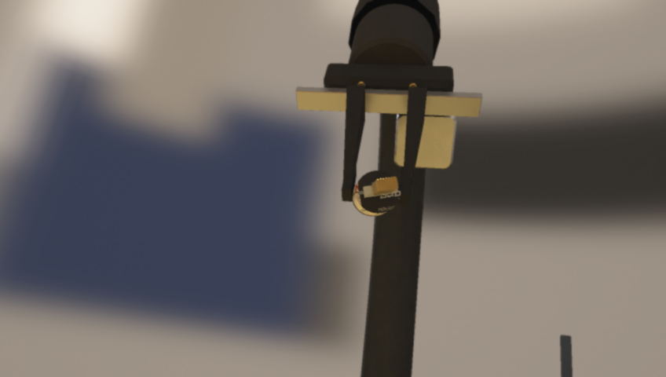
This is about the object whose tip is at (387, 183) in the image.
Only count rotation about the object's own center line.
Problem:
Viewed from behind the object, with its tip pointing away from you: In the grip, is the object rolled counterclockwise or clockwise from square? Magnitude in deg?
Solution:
13 deg clockwise
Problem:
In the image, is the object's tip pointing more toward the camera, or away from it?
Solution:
toward
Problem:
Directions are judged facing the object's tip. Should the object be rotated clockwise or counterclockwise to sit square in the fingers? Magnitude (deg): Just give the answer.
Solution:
13 deg clockwise
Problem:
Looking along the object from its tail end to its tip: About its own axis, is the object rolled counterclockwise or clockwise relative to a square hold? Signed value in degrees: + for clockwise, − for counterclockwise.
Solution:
13
